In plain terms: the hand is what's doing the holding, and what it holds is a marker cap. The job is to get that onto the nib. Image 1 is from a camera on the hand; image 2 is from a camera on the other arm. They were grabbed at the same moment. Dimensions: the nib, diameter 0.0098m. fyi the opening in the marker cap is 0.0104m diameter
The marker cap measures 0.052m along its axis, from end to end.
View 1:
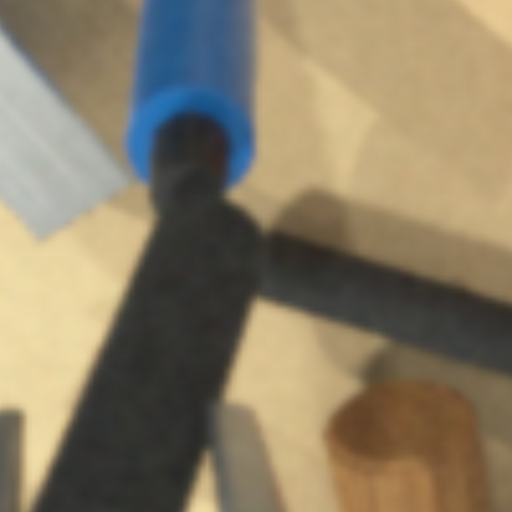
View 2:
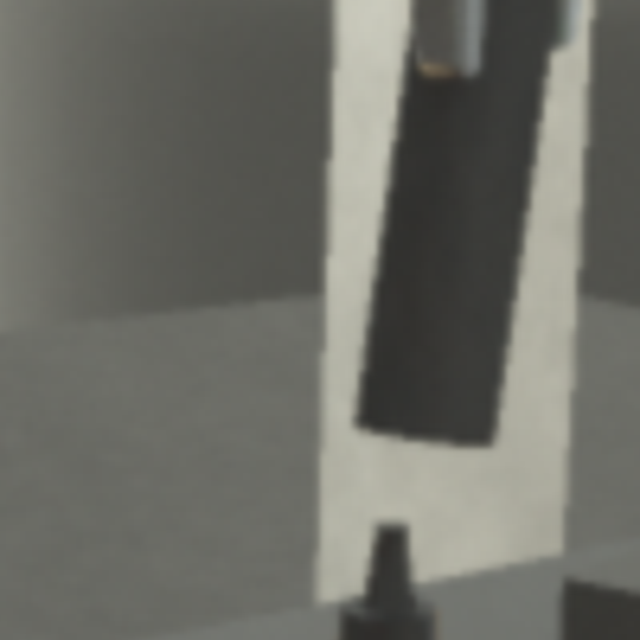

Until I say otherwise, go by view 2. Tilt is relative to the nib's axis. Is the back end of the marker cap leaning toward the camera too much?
No
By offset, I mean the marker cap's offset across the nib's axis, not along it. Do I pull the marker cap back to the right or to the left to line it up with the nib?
left
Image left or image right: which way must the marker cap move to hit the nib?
Image left
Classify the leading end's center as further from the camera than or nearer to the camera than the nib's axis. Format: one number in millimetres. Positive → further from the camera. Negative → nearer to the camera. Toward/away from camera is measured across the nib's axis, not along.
-4.4
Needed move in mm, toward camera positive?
-4.4 mm
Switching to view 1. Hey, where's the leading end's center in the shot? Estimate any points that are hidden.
(209, 245)
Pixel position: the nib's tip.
(185, 233)
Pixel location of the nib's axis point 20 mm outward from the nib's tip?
(179, 338)
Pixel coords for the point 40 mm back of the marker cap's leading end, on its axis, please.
(122, 476)
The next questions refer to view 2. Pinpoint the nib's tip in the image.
(391, 524)
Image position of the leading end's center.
(423, 437)
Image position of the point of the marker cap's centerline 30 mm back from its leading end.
(471, 100)
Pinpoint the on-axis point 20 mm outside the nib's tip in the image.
(400, 306)
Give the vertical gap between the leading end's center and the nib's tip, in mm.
9.1 mm
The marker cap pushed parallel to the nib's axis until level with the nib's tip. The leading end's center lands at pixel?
(419, 537)
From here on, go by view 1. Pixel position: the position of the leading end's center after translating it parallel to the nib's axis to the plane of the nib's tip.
(211, 200)
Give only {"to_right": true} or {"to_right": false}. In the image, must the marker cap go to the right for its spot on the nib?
{"to_right": false}
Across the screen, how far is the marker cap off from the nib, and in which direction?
2.6 mm to the right
